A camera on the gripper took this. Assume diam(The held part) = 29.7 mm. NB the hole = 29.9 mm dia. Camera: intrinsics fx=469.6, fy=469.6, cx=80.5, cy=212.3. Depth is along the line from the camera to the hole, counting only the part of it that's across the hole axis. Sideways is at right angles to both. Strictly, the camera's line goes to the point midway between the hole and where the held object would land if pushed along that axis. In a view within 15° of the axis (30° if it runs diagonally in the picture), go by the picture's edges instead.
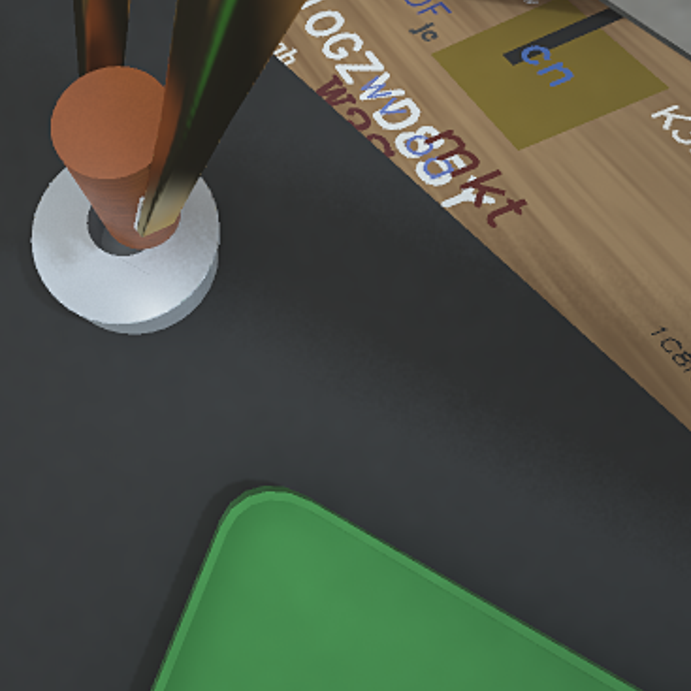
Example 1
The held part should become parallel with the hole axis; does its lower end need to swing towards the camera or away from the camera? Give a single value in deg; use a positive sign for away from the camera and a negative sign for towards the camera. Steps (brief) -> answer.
Lower end at (141, 211)
50 mm back along its center line: (124, 160)
If it were straight, that would be at (117, 151)
The difference has a component of 11.4 px towards the camera
At about 3.04 px/mm, that's 11.4 / 3.04 = 3.8 mm
Its tail end leans asin(3.8 / 50) = 4° that way, so its lower end points away from the camera
So: -4

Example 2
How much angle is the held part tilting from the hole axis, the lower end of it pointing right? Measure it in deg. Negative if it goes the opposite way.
-1

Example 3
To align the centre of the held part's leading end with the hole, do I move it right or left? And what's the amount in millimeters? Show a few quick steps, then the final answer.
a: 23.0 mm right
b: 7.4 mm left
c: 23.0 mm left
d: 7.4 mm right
Lower end at (141, 211), hole at (124, 219)
Gap along the axis ≈ 1.3 mm
Pushed straight in, it lands at (142, 212)
Its miss has a component of 19.2 px right
Scale that way ≈ 2.58 px/mm
Offset = 19.2 / 2.58 = 7.4 mm
So: b

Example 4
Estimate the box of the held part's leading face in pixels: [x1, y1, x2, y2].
[104, 175, 180, 249]

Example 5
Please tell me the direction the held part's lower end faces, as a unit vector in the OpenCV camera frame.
[0.22, 0.29, 0.93]
